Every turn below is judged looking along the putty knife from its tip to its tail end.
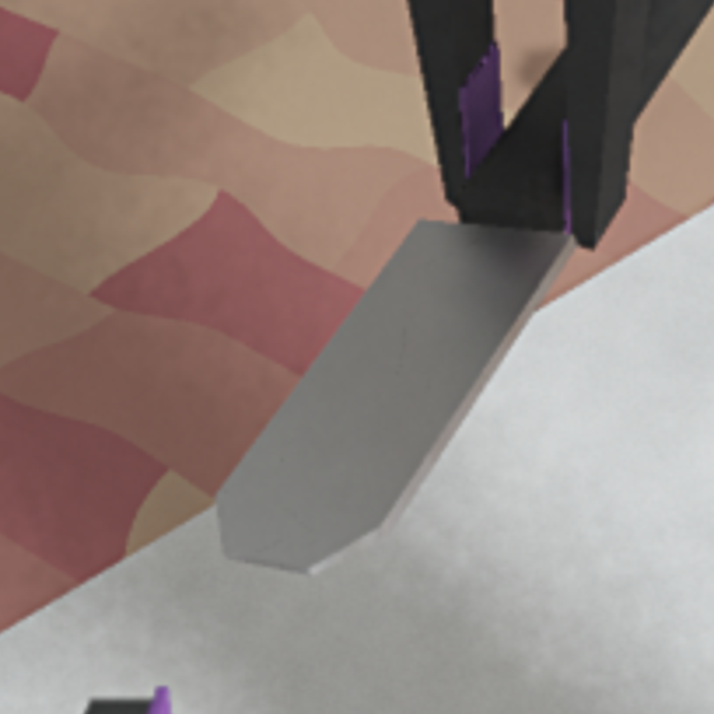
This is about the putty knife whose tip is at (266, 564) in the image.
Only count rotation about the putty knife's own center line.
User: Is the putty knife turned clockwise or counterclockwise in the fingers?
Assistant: Counterclockwise
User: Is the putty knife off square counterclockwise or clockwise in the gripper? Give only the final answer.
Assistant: Counterclockwise
